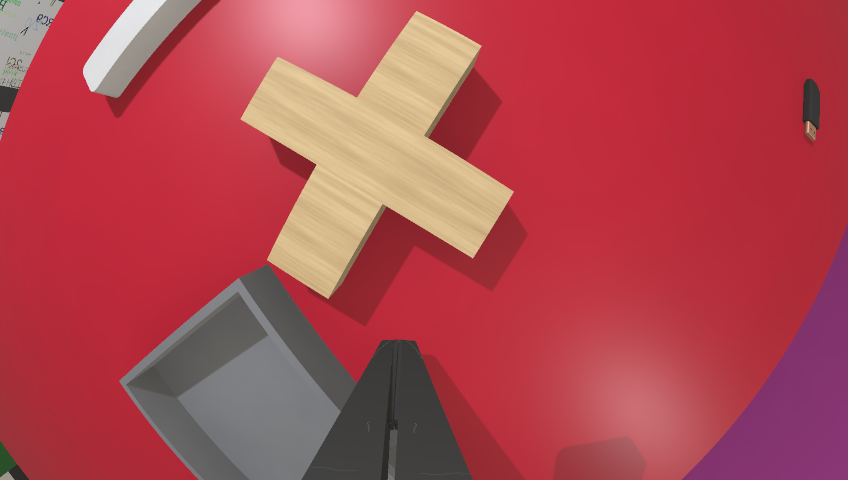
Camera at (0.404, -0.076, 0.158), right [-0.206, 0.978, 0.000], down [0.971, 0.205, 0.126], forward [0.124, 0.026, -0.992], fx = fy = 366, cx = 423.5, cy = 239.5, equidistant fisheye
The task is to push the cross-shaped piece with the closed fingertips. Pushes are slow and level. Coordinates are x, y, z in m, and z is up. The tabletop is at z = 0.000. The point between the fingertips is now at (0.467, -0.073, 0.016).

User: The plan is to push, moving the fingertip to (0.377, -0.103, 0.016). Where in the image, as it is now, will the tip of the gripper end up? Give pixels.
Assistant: (369, 114)

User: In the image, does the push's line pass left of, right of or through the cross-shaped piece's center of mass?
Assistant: Through it

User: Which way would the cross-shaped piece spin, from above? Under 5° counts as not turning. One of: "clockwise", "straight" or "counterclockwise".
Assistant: straight
